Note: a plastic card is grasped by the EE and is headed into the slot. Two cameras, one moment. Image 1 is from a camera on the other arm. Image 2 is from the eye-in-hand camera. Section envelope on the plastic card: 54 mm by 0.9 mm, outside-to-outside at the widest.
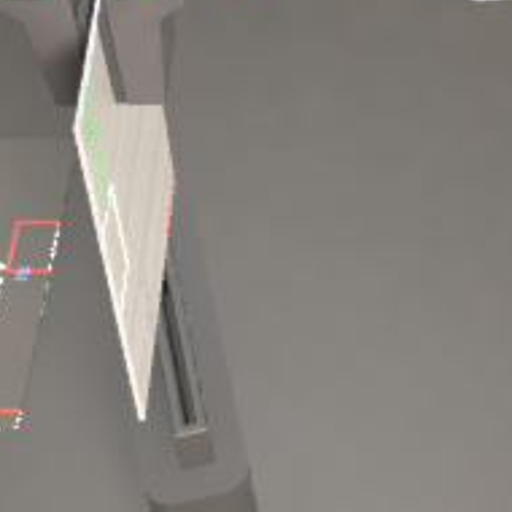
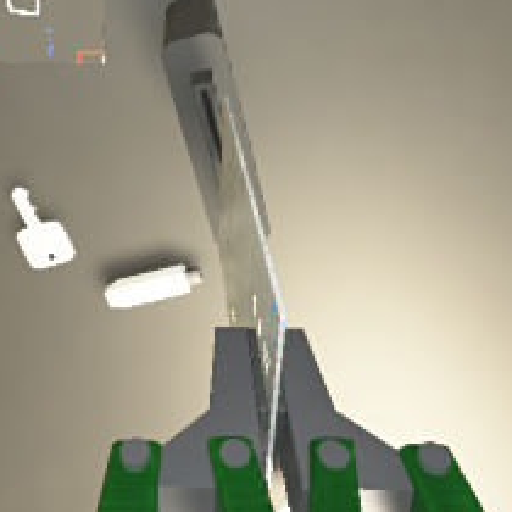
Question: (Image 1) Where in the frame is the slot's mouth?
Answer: [166, 302]

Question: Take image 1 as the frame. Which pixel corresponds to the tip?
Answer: [158, 295]

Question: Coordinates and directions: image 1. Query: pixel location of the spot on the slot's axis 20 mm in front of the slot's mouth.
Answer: [151, 239]

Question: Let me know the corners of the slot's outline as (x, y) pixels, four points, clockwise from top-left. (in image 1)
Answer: [141, 198], [149, 196], [192, 417], [183, 419]

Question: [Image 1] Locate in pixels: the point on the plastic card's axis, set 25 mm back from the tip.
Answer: [143, 219]

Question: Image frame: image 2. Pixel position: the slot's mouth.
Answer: [225, 172]

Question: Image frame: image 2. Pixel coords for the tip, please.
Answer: [222, 175]

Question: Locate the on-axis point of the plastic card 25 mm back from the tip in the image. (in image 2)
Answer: [231, 225]

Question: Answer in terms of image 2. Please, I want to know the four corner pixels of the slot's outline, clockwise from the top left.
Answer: [201, 94], [207, 93], [247, 242], [242, 243]

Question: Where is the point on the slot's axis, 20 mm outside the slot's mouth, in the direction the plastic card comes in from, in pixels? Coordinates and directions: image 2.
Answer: [230, 207]

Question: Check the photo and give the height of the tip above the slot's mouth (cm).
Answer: 0.2

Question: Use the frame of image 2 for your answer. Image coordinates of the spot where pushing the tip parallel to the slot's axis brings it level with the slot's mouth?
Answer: [221, 172]

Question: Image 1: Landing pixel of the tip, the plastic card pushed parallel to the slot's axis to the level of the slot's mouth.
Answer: [159, 302]

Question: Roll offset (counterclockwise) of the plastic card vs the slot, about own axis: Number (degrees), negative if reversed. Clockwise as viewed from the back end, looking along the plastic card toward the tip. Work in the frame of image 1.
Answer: -15

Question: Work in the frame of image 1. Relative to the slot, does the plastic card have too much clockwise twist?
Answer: Yes.

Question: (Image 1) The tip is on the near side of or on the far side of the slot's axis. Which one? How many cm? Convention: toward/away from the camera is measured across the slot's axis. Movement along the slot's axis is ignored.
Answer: 0.0 cm

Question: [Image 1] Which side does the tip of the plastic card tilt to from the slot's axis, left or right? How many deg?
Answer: 2° left

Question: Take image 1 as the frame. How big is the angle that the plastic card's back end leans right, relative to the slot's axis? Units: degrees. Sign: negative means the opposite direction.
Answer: 2

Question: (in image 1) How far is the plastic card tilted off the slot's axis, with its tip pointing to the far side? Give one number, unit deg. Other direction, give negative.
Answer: 3

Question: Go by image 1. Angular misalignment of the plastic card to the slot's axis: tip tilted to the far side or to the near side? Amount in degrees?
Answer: 3° to the far side

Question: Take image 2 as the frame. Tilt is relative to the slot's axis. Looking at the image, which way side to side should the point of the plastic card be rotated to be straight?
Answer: Right

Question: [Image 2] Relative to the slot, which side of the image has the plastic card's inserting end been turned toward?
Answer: Left
